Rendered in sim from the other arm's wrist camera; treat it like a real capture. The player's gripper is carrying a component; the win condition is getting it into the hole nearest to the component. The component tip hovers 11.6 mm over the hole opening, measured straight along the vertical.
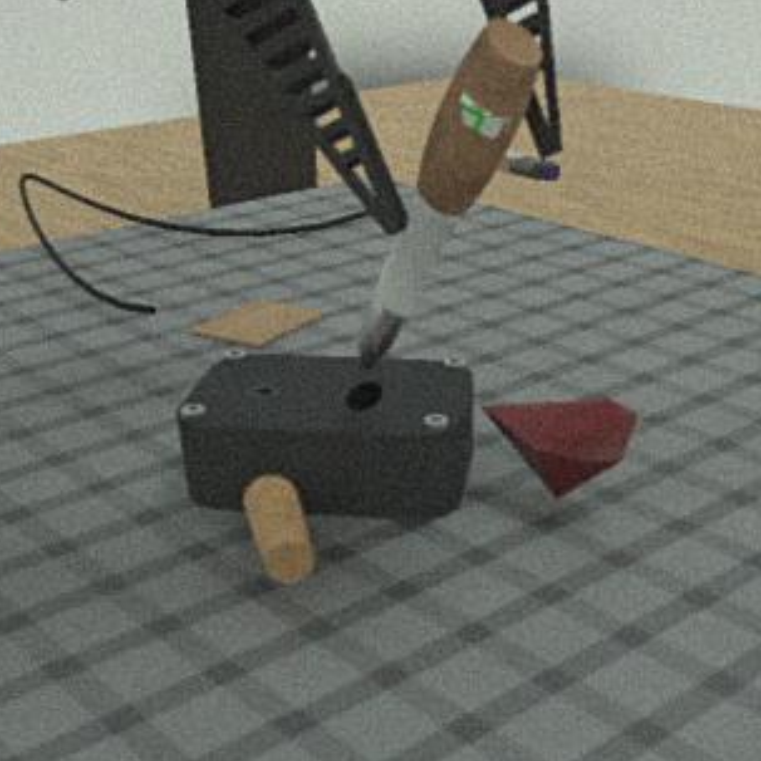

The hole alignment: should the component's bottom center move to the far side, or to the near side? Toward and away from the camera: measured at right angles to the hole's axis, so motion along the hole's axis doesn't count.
far side

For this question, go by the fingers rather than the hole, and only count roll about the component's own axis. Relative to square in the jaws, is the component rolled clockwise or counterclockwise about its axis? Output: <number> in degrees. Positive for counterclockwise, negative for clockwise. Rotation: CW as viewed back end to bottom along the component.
-20

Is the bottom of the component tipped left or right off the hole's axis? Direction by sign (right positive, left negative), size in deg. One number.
-23

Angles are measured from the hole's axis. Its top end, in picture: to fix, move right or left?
left

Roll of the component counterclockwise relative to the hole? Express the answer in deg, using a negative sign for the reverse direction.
2

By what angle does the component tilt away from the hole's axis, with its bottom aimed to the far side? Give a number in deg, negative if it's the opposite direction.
19

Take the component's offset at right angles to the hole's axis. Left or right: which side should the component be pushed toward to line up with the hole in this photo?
left

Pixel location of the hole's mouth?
(364, 395)

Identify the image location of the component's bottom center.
(367, 355)

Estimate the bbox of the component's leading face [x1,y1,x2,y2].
[357, 342, 377, 369]

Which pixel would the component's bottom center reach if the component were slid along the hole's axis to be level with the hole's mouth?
(369, 403)
